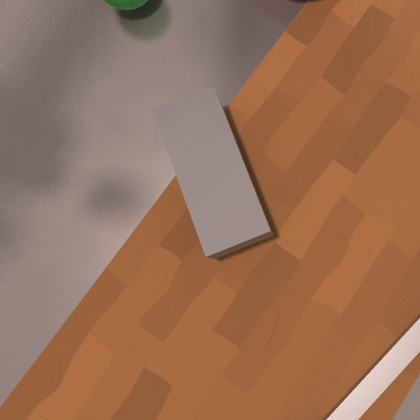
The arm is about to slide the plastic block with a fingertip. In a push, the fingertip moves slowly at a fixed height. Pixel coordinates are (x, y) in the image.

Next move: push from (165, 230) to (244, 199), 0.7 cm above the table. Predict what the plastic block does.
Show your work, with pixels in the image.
In the image, it goes mostly right.
The center of mass is at (214, 174). Projected to the push's height, it's at (217, 178).
The push's line passes below the center of mass.
Pushing right, below the center of mass, turns it counterclockwise.
Answer: It slides, and turns counterclockwise by about 50° (seen from above).
